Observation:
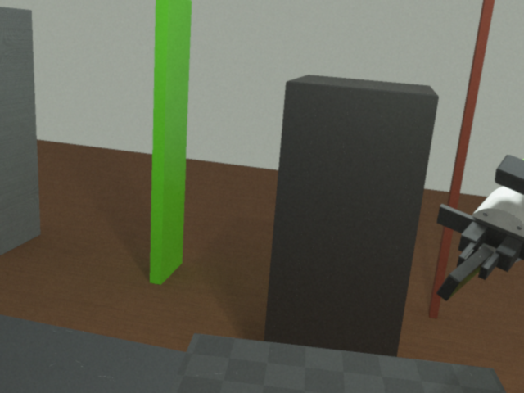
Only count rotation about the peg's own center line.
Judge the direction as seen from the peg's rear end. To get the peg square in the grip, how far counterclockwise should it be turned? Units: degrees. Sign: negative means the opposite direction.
-13
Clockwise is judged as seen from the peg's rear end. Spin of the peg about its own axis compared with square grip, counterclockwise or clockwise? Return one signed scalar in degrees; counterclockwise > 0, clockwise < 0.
+13
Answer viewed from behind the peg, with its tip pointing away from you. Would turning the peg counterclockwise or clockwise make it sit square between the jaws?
Clockwise
